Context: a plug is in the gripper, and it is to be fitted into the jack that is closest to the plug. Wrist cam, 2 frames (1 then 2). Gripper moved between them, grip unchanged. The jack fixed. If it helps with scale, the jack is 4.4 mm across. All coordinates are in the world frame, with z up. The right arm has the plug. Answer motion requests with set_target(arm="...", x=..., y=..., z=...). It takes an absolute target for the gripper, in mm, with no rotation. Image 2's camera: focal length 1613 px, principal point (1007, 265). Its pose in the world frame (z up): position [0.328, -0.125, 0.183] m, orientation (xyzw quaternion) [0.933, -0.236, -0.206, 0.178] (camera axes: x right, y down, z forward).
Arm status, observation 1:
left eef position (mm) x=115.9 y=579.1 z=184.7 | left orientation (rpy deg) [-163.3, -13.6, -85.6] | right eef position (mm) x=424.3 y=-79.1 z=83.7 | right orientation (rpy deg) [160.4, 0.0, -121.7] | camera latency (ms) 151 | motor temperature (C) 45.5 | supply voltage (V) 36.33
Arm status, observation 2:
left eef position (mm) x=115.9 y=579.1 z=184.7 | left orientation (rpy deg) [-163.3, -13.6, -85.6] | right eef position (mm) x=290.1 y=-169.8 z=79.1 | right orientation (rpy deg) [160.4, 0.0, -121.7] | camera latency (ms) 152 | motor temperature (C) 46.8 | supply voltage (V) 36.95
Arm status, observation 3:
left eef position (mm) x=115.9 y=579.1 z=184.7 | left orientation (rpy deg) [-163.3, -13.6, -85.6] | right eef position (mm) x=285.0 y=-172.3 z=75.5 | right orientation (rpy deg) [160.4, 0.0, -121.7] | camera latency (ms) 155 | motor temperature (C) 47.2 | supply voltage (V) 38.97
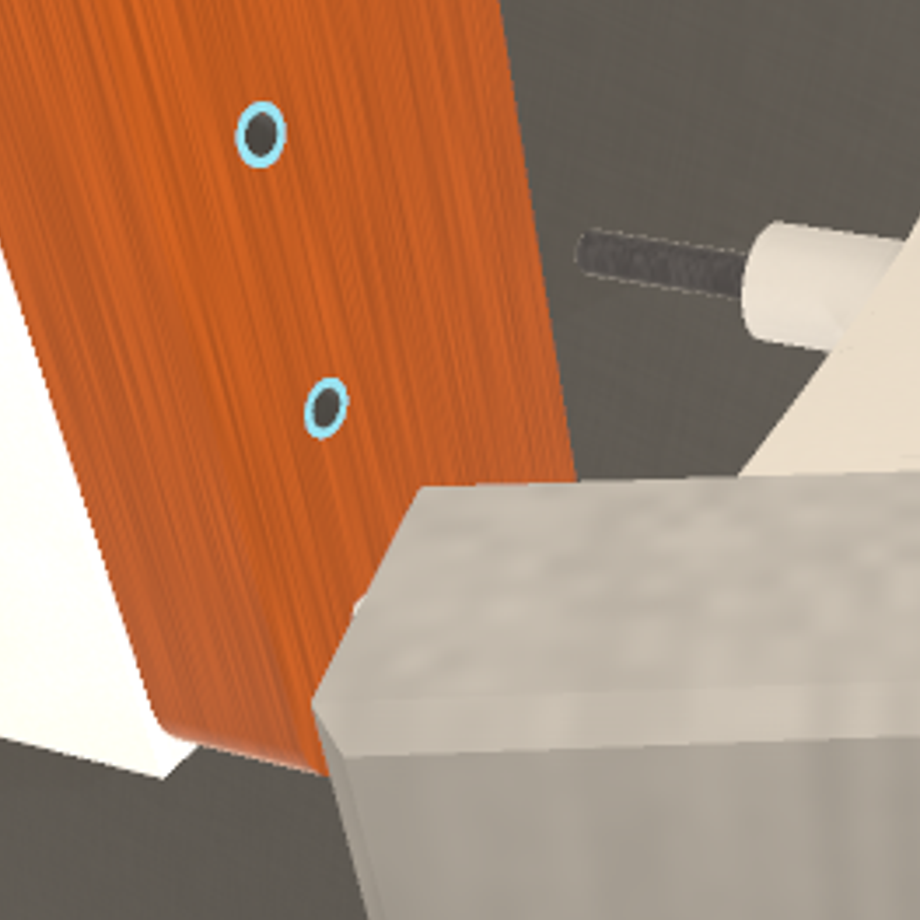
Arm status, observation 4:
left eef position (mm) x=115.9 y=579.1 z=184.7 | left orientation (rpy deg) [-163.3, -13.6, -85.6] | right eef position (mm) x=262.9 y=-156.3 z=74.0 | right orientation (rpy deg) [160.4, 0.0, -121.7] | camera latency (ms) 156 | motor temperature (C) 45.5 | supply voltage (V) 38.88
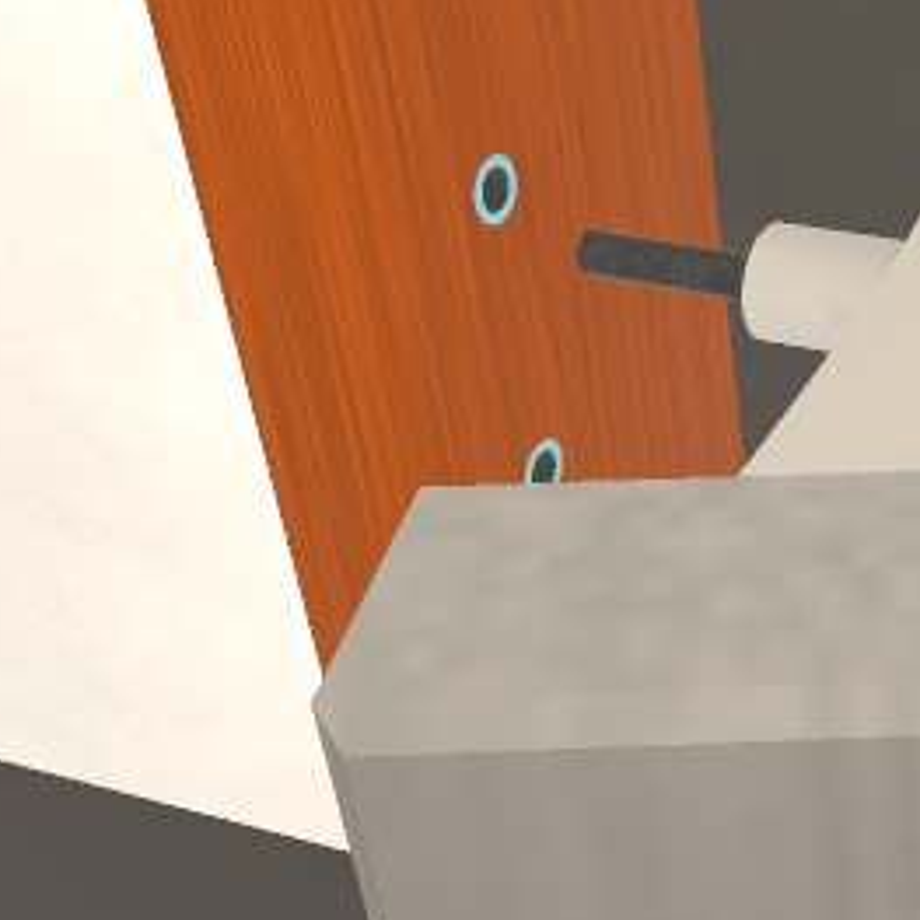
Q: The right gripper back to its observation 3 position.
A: set_target(arm="right", x=285.0, y=-172.3, z=75.5)

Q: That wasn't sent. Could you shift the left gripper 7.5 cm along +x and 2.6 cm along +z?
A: set_target(arm="left", x=190.9, y=579.1, z=210.7)

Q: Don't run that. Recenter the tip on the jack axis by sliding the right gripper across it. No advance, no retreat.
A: set_target(arm="right", x=263.2, y=-155.8, z=65.8)
